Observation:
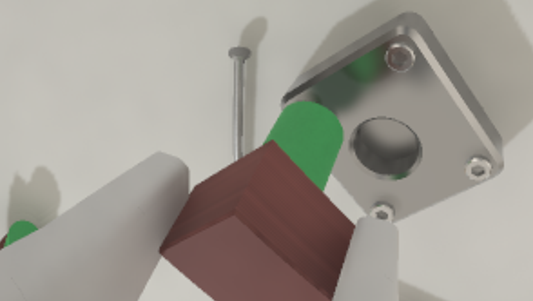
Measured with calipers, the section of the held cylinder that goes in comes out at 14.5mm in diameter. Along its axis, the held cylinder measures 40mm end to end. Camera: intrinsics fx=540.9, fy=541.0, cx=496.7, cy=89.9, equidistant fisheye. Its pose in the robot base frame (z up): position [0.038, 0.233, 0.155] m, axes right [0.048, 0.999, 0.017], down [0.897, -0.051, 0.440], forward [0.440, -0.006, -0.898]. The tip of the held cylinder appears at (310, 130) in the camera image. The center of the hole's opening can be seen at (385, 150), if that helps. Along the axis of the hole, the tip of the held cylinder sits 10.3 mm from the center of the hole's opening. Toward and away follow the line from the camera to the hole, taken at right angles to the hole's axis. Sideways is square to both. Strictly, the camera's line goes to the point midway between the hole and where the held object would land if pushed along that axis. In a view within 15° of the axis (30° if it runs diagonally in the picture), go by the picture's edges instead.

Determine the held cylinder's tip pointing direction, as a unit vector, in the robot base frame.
[-0.10, 0.04, -0.99]
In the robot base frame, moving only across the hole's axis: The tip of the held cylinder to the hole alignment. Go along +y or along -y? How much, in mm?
+y, 13 mm
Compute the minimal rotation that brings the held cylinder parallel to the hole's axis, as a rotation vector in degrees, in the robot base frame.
[-2, -6, 0]
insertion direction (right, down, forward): [-0.02, -0.44, 0.90]
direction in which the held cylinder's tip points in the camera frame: [0.01, -0.53, 0.85]
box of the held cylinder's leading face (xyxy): [278, 101, 343, 157]
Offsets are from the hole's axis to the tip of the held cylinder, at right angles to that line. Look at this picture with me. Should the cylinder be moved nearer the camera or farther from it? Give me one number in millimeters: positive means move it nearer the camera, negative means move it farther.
-4 mm
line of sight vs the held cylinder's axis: 41 deg
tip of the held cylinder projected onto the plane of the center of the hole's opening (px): (323, 107)
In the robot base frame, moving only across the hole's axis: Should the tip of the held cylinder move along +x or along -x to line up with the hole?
+x
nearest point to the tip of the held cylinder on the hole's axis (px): (377, 175)
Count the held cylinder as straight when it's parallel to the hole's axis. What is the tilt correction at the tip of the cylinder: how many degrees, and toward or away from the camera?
6° away from the camera
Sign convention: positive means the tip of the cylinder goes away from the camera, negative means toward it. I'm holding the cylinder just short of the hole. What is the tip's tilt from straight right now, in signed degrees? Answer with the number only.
-6
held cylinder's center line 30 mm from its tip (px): (262, 234)
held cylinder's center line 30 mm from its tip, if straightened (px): (262, 222)
